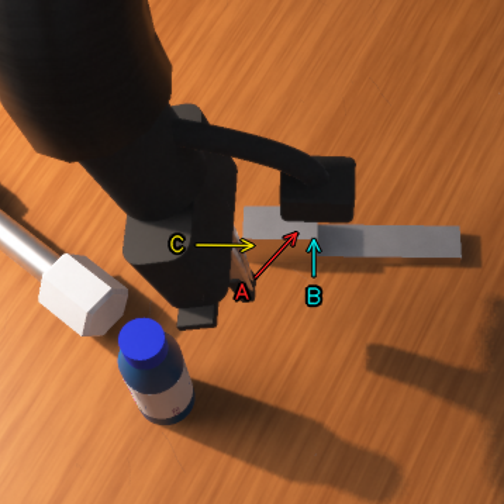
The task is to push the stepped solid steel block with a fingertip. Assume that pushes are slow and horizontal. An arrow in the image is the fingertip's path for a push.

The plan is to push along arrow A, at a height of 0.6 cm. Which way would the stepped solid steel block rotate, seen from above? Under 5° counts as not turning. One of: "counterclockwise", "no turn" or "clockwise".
clockwise
